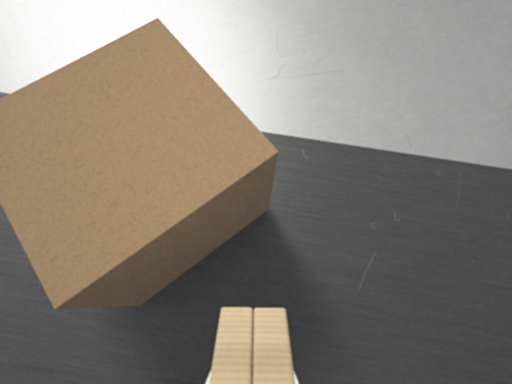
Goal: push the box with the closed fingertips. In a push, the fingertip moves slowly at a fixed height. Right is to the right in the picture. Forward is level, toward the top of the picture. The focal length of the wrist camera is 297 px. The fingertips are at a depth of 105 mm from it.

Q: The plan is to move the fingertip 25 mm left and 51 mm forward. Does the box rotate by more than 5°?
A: Yes.
